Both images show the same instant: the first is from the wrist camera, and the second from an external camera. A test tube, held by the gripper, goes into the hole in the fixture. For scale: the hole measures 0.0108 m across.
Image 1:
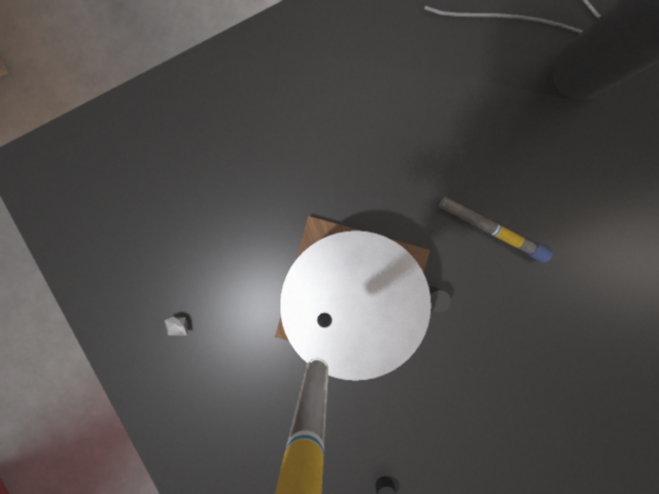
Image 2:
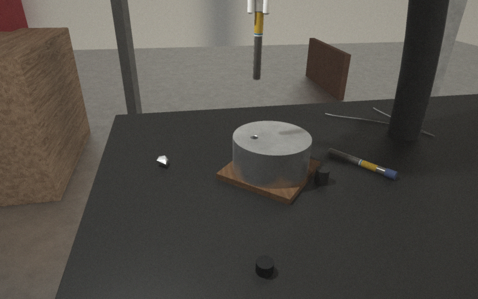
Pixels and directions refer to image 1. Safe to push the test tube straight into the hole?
Yes. It's lined up and straight, so push it straight in.
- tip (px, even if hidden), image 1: (317, 368)
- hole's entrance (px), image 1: (324, 320)
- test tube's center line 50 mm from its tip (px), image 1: (305, 444)
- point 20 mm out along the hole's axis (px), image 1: (323, 328)
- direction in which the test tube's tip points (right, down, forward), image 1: [0.00, -0.02, 1.00]
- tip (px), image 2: (256, 79)
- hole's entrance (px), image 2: (254, 137)
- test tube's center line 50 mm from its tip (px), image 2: (258, 37)
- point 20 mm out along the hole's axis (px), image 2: (254, 123)
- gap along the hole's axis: 80 mm
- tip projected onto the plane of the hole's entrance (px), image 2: (254, 137)
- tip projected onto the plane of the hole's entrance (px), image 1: (324, 320)
